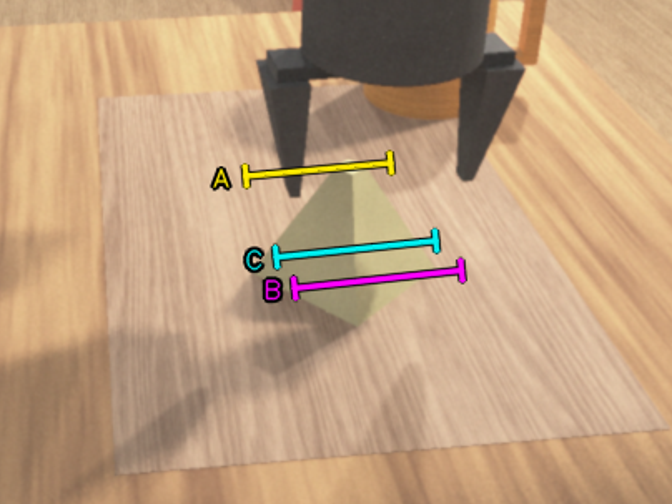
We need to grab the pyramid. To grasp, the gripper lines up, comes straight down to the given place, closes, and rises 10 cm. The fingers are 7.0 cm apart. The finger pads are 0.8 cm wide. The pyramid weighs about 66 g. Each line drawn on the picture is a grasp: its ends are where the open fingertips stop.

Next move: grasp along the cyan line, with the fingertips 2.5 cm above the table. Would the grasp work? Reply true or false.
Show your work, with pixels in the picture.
Open fingertips: (276, 257) and (435, 240)
Way in: clear.
The fingers overlap it by 1.5 cm from their tips.
They meet a corner or a slope.
That's too steep for friction to hold.
Answer: false
